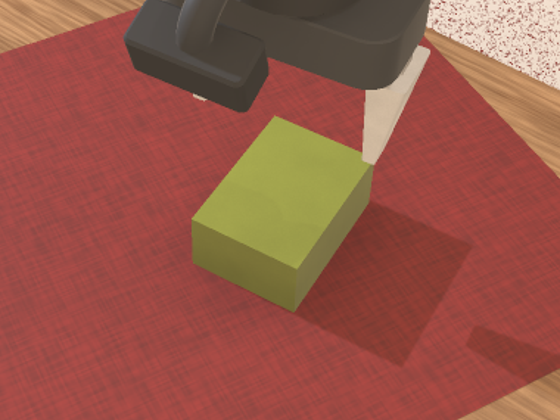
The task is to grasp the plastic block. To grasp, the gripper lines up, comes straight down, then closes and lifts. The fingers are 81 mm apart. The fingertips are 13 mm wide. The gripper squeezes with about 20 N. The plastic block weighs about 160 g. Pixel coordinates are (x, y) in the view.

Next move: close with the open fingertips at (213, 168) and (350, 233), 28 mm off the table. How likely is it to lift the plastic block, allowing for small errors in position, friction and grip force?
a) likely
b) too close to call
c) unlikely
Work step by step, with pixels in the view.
Way in: clear.
The fingers overlap it by 8 mm from their tips.
Width at the pads: 59 mm
Once gripped, the pads press on it head-on.
Weight: about 160 g
Center of mass: (284, 210), 3 mm horizontally from the middle of where it's gripped
The pads can hold that.
Answer: a
